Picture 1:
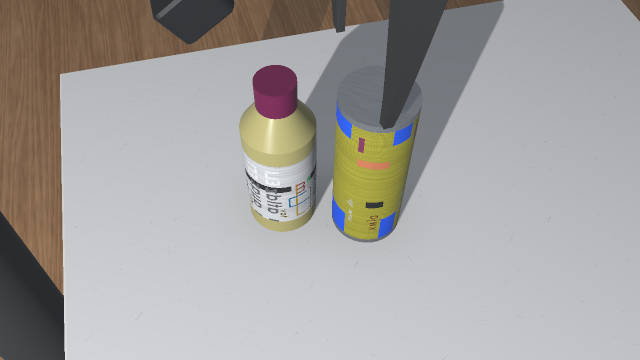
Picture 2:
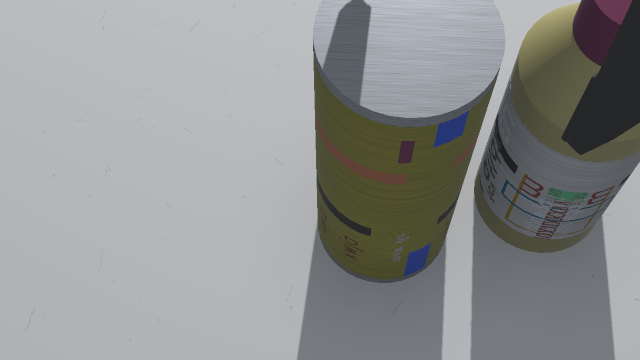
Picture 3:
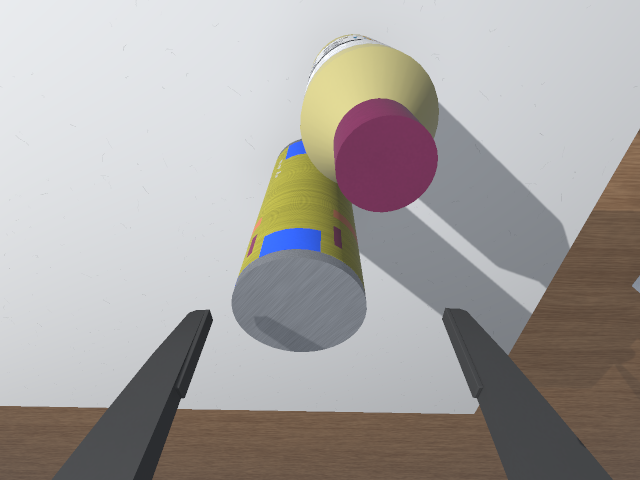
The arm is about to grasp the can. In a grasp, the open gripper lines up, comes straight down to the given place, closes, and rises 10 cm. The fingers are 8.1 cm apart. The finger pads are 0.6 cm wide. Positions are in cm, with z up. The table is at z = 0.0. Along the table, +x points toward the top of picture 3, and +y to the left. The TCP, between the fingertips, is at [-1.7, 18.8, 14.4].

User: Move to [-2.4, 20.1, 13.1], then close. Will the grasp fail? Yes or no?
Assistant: No

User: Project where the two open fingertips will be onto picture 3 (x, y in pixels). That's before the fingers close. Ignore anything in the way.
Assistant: [194, 299] and [397, 298]

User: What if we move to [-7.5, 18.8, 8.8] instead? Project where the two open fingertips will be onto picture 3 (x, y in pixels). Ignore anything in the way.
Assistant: [257, 308] and [392, 307]

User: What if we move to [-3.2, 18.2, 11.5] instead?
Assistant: [250, 288] and [429, 286]

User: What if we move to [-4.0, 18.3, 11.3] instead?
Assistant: [251, 298] and [423, 297]

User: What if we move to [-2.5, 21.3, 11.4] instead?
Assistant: [179, 273] and [362, 272]

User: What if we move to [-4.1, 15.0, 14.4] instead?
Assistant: [321, 355] and [529, 355]

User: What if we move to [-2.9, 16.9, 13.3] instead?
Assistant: [272, 314] and [476, 313]

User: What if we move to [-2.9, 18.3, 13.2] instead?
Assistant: [239, 311] and [440, 309]

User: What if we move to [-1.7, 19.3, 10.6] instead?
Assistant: [225, 250] and [406, 248]
